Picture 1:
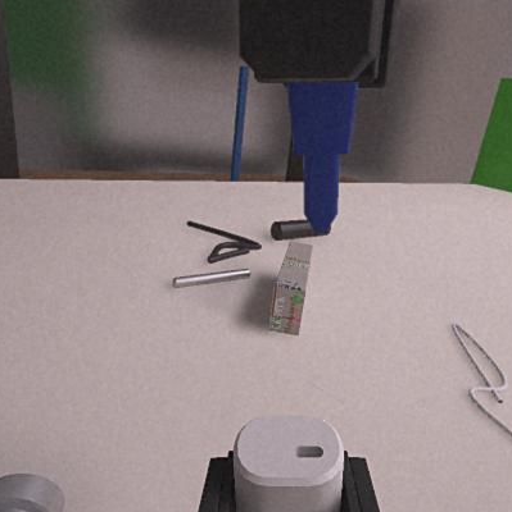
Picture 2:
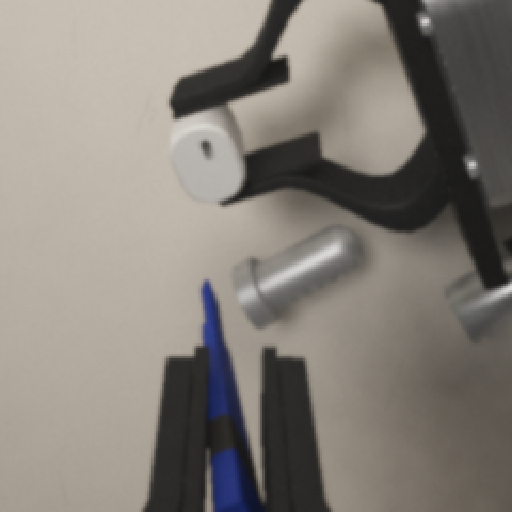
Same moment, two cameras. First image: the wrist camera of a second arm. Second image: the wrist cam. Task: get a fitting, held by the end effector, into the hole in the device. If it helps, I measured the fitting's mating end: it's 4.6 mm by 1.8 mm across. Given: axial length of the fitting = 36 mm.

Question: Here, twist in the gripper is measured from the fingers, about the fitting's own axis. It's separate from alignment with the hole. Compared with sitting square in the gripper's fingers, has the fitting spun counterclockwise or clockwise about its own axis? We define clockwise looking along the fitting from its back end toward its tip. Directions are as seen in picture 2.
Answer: counterclockwise
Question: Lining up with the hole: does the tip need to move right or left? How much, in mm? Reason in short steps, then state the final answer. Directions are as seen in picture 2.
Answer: Tip at [207, 283], hole at [207, 150]
Gap along the axis ≈ 42.2 mm
Pushed straight in, it lands at [213, 145]
Its miss has a component of 5.0 px right
Scale that way ≈ 4.51 px/mm
Offset = 5.0 / 4.51 = 1.1 mm
Answer: 1.1 mm left
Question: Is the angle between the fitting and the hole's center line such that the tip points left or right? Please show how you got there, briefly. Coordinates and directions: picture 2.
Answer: Tip at [207, 283]
30 mm back along its center line: [236, 481]
If it were straight, that would be at [200, 487]
The difference has a component of 36.5 px right
At about 9.36 px/mm, that's 36.5 / 9.36 = 3.9 mm
Its back end leans asin(3.9 / 30) = 7° that way, so its tip points left
Answer: left
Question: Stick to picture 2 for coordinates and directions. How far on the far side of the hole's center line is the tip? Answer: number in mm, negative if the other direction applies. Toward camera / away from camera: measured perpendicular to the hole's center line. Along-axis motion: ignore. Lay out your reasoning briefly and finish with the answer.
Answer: Picture 2: tip at [207, 283], hole at [207, 150]
Picture 1: tip at [320, 231], hole at [308, 451]
Let g be the gap along the axis, d the offset away from picture 2's camera, and s the offset to the right in picture 2
s ≈ 1.1 mm
In picture 2 it looks 20.0 mm out along the axis: 0.5 g + 0.87 d - 0.01 s = 20.0
In picture 1 it looks 0.7 mm across the axis (right is positive): -0.94 d - 0.33 s = 0.7
Solving: g = 42.0 mm, d = -1.1 mm
Answer: -1.1
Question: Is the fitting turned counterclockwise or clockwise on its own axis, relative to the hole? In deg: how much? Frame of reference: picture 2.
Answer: 2 degrees clockwise
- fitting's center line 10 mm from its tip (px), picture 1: [321, 160]
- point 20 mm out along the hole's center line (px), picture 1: [311, 358]
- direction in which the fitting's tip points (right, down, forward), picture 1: [0.04, 0.90, 0.43]
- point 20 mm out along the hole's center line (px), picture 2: [205, 204]
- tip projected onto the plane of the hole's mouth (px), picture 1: [312, 459]
